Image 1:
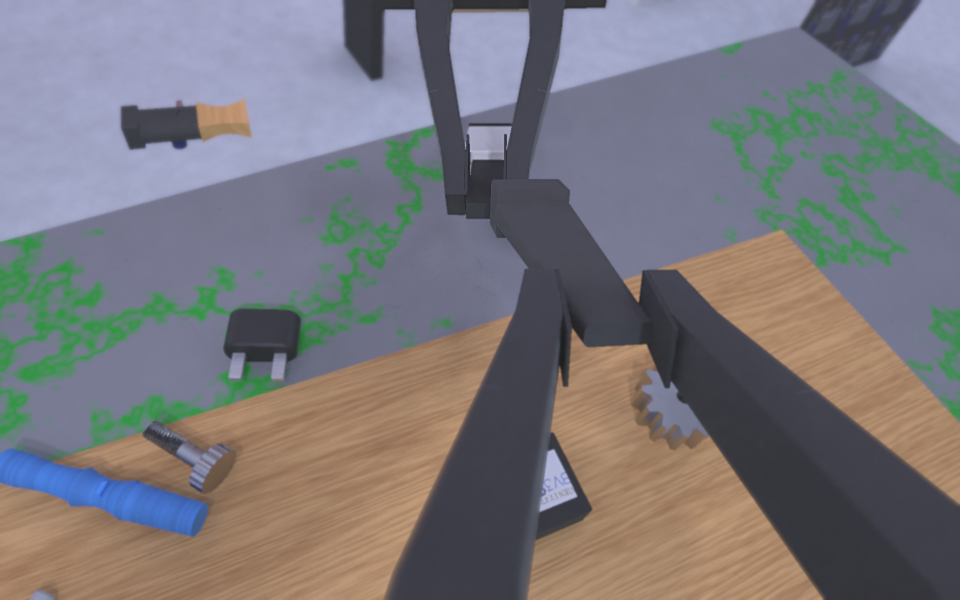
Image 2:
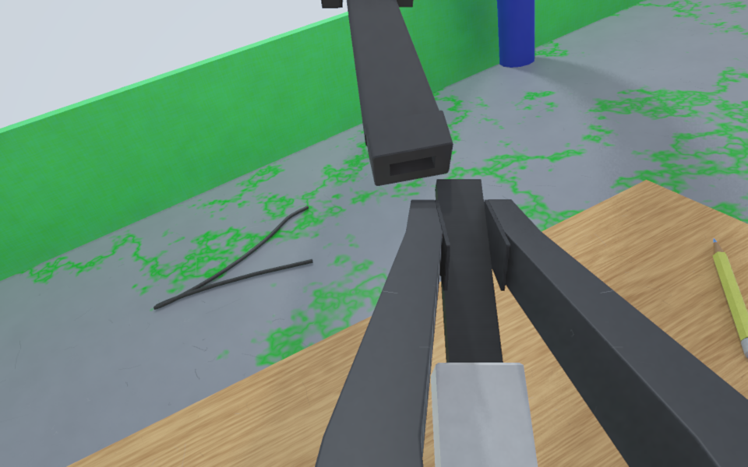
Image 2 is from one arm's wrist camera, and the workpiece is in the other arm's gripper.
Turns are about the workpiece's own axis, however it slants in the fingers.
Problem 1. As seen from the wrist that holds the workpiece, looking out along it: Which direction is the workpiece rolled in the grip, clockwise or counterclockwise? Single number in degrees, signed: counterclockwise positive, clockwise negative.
-2
